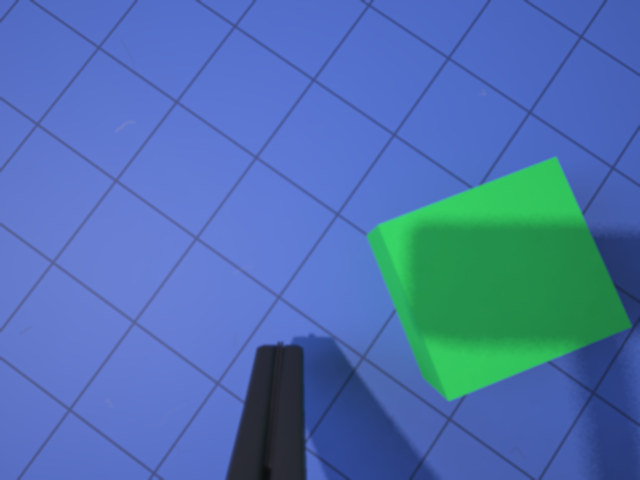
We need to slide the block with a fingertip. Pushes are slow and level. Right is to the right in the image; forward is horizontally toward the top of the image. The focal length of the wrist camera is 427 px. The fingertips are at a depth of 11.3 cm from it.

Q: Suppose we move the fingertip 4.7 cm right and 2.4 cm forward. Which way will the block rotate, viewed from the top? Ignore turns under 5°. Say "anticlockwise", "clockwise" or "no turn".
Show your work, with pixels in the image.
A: The push goes from [281, 357] to [454, 266].
In the image, it goes mostly right.
The center of mass is at [484, 276].
The push's line passes above the center of mass.
Pushing right, above the center of mass, turns it clockwise.
Answer: clockwise
